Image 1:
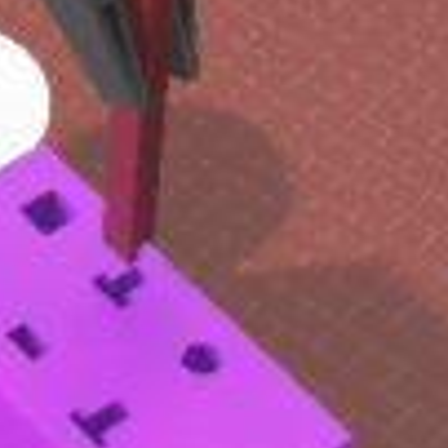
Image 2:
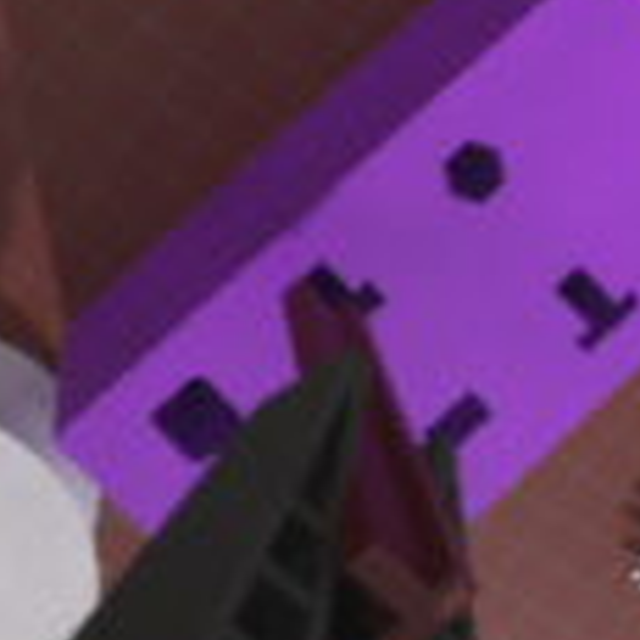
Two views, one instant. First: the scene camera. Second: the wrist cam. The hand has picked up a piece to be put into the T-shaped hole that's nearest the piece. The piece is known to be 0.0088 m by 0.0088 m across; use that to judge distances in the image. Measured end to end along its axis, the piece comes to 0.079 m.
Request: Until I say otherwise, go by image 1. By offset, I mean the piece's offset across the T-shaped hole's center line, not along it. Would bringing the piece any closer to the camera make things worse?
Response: No

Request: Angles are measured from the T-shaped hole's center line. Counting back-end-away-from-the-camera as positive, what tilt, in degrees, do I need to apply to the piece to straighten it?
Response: -2 degrees

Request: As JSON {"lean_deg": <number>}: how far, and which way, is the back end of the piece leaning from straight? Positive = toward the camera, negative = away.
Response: {"lean_deg": -2}

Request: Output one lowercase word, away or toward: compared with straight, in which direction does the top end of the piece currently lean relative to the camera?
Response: away
